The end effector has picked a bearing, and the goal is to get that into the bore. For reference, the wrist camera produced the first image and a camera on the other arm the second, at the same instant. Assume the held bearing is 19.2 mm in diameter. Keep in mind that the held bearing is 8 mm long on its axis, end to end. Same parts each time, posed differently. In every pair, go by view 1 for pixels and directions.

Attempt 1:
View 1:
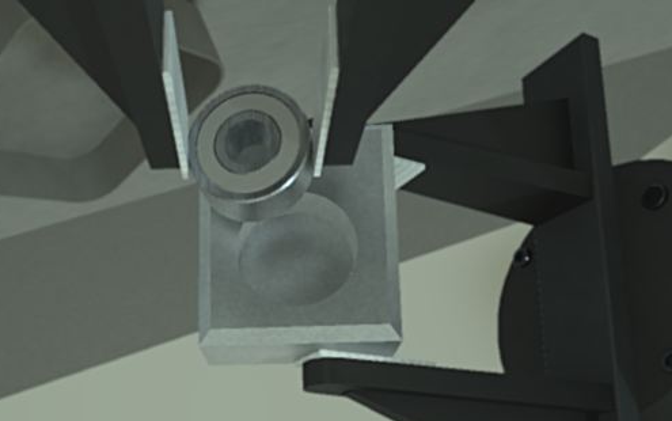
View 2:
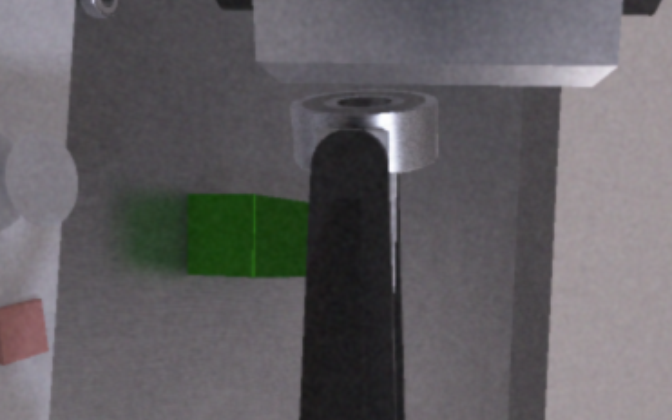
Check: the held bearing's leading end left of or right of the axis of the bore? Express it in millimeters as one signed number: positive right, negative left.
-5.8
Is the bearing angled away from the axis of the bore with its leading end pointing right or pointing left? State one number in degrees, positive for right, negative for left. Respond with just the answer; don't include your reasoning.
+6
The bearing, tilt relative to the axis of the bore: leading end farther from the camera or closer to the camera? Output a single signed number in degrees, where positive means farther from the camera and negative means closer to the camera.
+2
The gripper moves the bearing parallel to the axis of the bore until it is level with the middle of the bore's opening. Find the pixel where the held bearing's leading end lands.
(256, 176)

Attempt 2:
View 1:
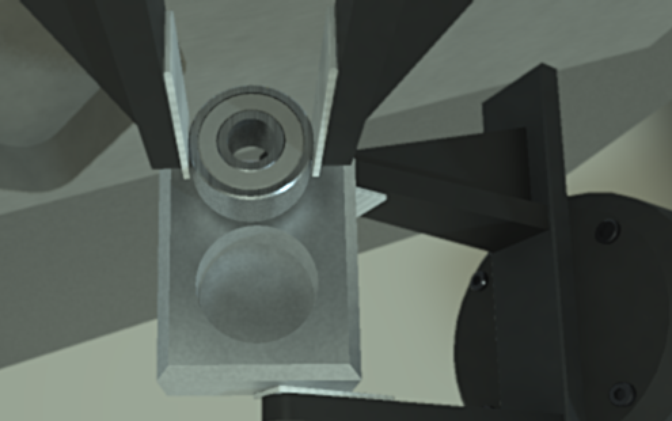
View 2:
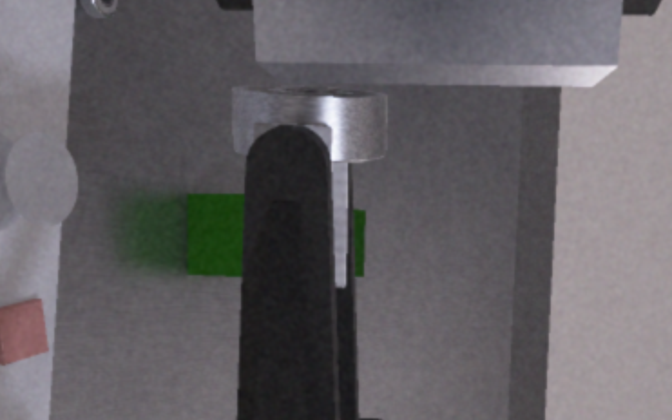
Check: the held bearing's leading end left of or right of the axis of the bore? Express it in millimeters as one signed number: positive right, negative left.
-1.0
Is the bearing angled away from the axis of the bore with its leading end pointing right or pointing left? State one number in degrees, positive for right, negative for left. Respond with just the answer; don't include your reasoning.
0
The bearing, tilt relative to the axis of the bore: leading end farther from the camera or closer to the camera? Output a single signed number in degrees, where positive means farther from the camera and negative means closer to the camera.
-2
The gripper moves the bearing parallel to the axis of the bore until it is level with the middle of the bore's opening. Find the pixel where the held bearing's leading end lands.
(251, 172)

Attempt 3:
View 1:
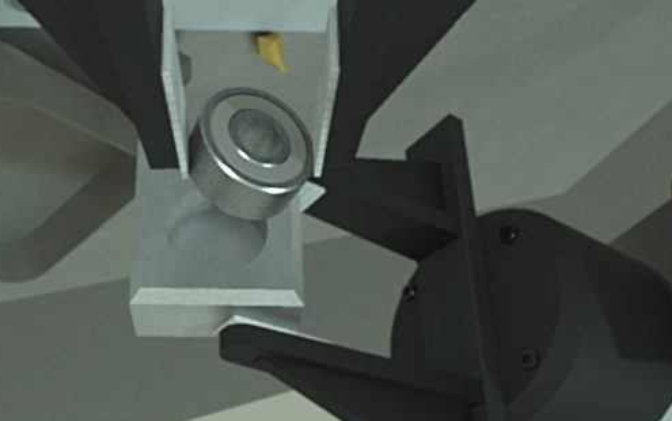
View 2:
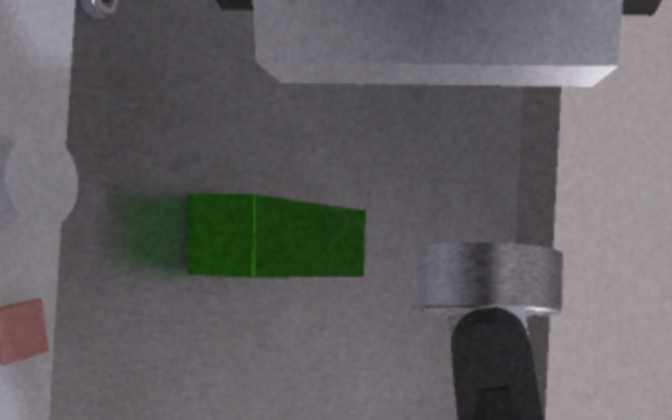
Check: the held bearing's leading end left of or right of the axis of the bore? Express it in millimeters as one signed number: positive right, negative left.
+3.9
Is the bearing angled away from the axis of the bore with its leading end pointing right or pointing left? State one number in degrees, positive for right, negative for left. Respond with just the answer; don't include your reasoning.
-20
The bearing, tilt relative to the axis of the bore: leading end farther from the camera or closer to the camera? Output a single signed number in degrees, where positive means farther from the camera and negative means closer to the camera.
-2
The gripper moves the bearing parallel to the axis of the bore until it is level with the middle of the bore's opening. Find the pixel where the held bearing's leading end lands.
(236, 242)
